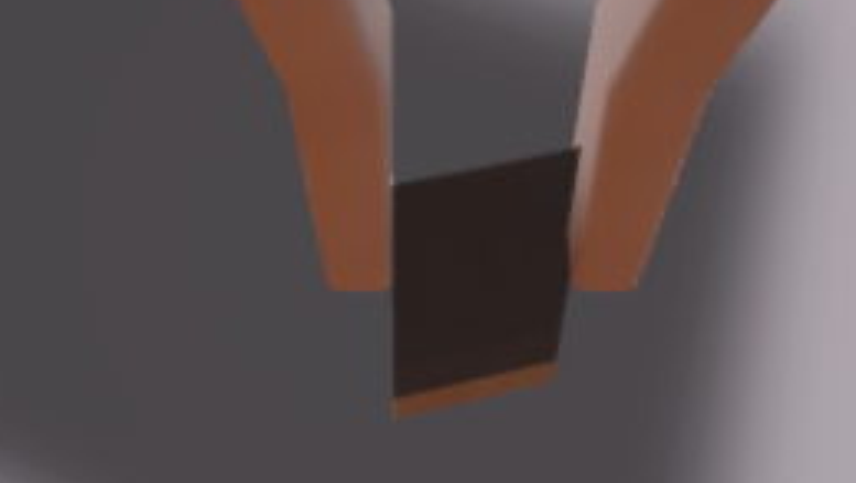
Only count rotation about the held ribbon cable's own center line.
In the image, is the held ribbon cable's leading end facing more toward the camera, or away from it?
away
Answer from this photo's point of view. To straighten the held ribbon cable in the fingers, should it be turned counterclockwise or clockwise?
clockwise
